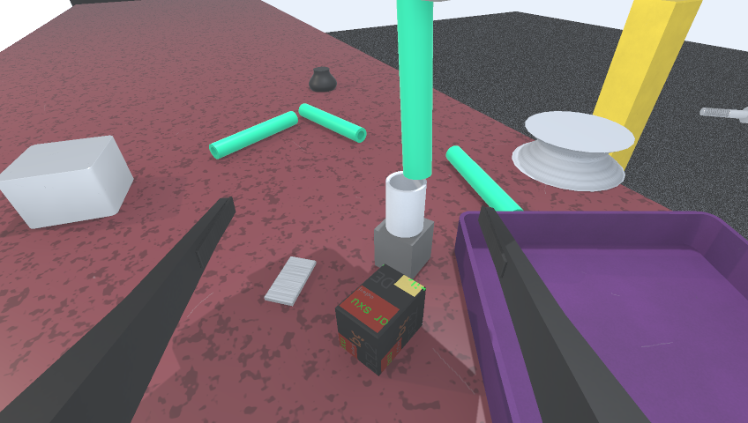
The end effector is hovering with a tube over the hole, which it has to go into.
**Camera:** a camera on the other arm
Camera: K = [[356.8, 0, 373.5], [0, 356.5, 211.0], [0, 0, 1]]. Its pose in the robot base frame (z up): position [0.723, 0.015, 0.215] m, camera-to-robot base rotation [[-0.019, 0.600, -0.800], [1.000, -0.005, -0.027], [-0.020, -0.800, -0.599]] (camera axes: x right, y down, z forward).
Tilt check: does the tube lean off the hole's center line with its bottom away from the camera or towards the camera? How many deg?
4 deg towards

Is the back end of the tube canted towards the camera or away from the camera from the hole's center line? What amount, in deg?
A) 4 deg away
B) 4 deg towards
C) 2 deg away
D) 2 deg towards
A

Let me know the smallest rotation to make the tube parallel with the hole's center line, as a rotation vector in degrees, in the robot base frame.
[-3, 4, 0]

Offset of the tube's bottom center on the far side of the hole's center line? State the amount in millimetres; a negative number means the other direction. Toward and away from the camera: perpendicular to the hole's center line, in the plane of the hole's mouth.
4.0

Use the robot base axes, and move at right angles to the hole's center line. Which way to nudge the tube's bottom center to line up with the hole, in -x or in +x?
+x

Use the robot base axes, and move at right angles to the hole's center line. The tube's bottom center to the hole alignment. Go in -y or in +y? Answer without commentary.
-y

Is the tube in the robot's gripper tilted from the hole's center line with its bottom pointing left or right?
Right

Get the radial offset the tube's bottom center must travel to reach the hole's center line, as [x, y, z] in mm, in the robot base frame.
[3.5, -5.6, 0.0]
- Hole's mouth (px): (406, 181)
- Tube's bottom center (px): (417, 173)
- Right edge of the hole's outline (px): (422, 181)
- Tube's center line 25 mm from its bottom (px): (416, 123)
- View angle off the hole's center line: 58 deg
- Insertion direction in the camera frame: [0.02, 0.80, 0.60]
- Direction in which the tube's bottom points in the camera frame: [0.08, 0.84, 0.53]
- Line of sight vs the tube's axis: 63 deg
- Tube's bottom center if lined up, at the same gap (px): (406, 177)
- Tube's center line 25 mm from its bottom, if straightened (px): (420, 125)
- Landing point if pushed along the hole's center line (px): (417, 177)
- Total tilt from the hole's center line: 6 deg
